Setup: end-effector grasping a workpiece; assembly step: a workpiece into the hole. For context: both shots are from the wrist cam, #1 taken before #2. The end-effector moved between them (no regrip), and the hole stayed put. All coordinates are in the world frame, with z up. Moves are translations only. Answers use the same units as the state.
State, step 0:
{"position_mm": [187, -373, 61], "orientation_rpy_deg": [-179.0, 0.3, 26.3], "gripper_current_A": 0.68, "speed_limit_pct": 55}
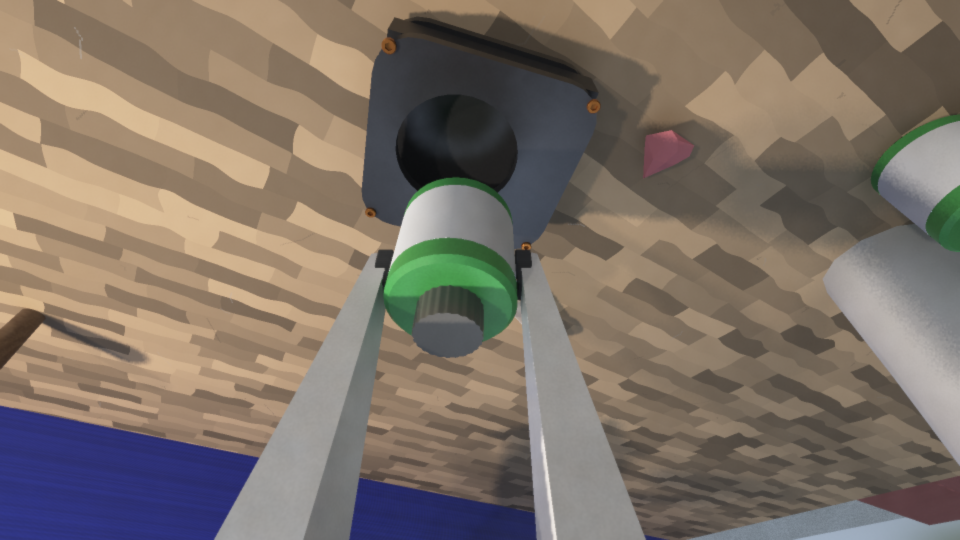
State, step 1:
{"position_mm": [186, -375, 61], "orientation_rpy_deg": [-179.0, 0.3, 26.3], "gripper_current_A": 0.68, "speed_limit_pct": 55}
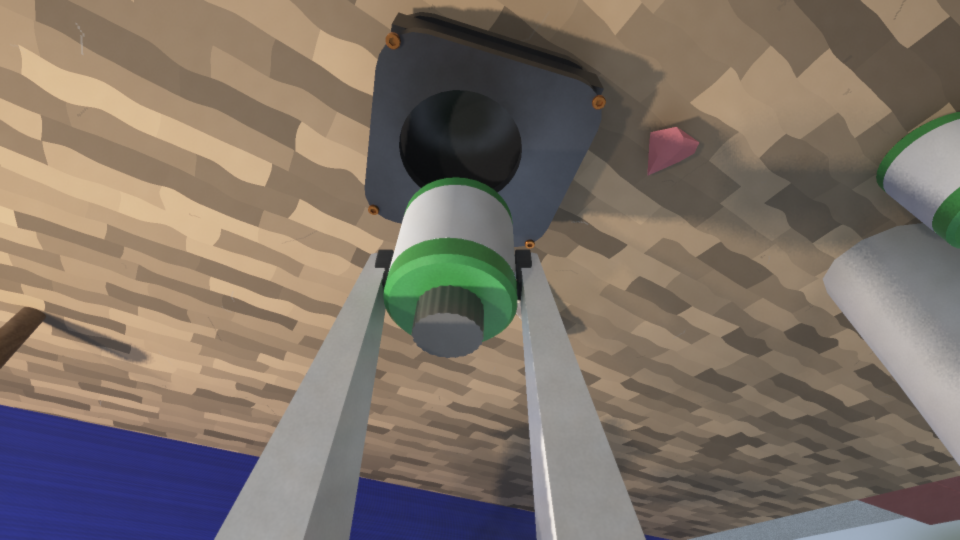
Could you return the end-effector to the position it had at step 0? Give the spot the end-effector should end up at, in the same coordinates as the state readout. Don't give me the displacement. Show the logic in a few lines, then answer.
Now at [186, -375, 61]
Move by [1, 2, 0]
x: 186 + 1 = 187
y: -375 + 2 = -373
z: 61 + 0 = 61
=> [187, -373, 61]
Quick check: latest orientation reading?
[-179.0, 0.3, 26.3]
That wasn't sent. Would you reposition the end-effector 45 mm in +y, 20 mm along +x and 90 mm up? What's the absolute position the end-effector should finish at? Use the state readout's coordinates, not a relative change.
[206, -330, 151]
